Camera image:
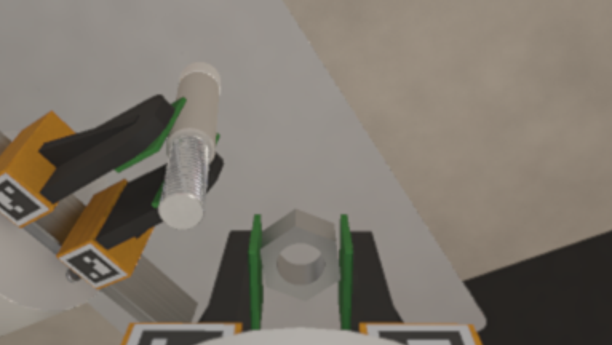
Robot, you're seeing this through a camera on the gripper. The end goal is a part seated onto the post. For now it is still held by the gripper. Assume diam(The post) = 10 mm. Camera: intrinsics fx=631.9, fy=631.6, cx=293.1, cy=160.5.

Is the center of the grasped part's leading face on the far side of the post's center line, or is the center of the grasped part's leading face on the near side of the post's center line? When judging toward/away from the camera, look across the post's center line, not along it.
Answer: far side
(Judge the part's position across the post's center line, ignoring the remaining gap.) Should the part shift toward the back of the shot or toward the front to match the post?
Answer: Toward the front
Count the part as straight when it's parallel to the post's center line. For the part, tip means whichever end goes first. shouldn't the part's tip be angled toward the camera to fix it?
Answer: yes
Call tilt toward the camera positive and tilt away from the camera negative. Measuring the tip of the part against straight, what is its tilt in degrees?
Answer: -8°
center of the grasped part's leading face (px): (300, 244)
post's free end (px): (181, 212)
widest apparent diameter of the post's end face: 45 px
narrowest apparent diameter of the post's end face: 36 px
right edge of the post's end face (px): (204, 212)
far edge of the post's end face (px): (182, 230)
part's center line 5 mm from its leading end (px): (300, 256)
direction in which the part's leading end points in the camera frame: [0.01, -0.37, 0.93]
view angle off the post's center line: 35°
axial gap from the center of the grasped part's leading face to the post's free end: 1.5 mm
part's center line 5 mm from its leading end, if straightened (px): (302, 259)
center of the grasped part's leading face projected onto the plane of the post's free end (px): (300, 240)
